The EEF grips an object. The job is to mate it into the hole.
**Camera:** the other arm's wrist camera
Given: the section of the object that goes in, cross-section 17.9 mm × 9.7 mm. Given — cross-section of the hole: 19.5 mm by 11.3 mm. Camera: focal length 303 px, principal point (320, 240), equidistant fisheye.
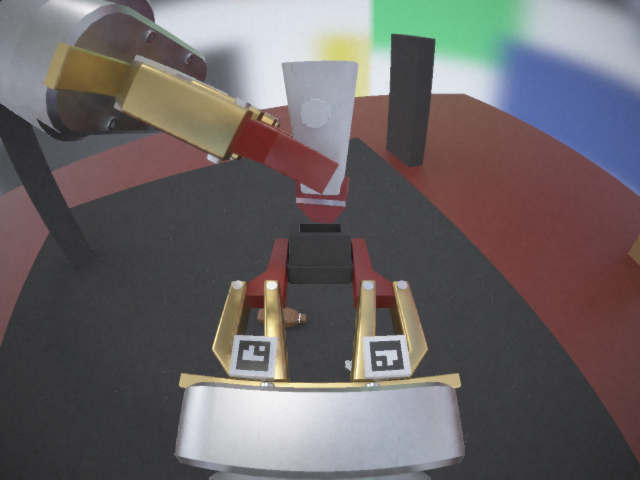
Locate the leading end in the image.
(323, 220)
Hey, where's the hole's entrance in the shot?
(319, 228)
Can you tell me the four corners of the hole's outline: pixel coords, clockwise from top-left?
(299, 224), (340, 224), (341, 232), (298, 232)
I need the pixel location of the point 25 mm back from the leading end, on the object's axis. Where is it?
(322, 156)
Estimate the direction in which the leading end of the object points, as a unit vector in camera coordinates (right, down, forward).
[0.01, 0.86, 0.51]
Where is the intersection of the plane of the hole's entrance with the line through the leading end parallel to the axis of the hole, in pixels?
(323, 247)
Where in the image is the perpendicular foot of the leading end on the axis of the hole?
(319, 203)
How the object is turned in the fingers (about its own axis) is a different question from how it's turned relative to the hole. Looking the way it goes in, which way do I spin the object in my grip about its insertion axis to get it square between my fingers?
Counterclockwise
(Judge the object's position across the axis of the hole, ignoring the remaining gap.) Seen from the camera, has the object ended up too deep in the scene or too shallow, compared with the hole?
Too shallow
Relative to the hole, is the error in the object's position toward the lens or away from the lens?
Toward the lens
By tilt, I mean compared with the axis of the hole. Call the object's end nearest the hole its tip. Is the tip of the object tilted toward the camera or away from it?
away
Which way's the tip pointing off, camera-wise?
Away from the camera.
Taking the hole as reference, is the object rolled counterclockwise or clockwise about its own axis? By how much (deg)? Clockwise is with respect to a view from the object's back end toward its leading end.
clockwise, 12 degrees
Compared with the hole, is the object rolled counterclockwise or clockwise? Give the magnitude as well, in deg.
clockwise, 12 degrees
